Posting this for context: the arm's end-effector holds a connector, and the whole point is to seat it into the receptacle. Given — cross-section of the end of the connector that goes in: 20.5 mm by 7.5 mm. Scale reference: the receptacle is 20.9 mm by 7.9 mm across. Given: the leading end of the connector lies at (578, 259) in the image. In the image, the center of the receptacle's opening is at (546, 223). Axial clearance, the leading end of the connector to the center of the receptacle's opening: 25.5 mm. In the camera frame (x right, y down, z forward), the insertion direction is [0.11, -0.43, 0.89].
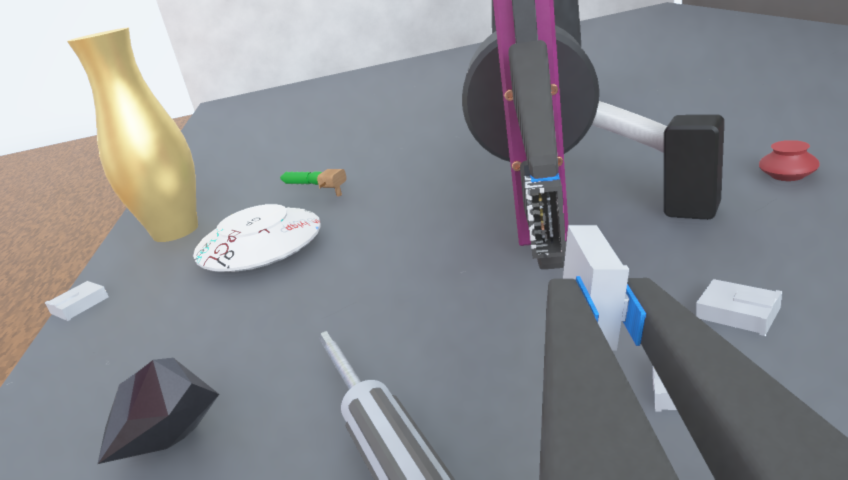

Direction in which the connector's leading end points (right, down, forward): [-0.01, -0.42, 0.91]
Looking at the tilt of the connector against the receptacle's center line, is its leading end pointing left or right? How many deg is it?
7 deg left
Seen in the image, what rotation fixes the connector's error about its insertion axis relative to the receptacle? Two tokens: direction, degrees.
anticlockwise 9
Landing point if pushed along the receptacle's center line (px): (569, 221)
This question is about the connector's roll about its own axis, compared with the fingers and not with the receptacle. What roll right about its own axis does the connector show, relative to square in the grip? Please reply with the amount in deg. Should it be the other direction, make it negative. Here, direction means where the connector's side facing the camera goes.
0
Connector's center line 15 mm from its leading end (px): (592, 286)
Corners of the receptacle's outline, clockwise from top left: (531, 193), (557, 190), (561, 252), (536, 254)
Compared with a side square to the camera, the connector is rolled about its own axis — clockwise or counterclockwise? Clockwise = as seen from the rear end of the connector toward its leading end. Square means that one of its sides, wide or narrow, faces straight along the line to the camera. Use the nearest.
Clockwise
